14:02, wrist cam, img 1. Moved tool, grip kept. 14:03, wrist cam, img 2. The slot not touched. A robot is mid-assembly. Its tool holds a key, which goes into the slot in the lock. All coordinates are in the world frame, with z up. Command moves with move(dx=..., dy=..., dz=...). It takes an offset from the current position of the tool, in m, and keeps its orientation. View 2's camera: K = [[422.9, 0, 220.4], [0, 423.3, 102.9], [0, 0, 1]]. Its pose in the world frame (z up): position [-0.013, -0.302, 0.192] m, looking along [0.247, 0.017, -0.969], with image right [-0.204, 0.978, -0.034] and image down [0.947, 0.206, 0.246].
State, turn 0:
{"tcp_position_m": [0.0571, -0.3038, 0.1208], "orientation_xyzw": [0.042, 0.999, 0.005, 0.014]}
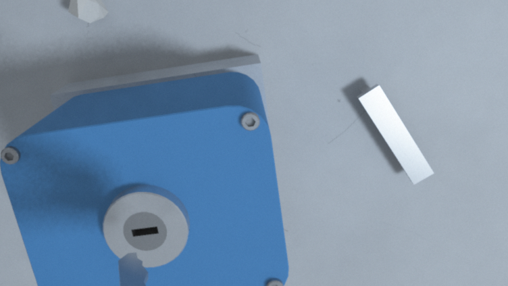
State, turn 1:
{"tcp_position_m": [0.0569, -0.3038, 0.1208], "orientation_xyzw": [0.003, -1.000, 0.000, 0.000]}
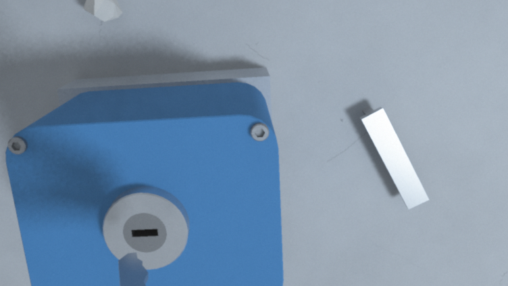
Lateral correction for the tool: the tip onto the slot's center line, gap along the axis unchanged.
move(dx=0.0016, dy=0.0007, dz=0.0000)
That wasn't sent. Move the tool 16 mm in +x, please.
move(dx=0.0160, dy=0.0000, dz=0.0000)
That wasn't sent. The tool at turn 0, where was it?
[0.0571, -0.3038, 0.1208]
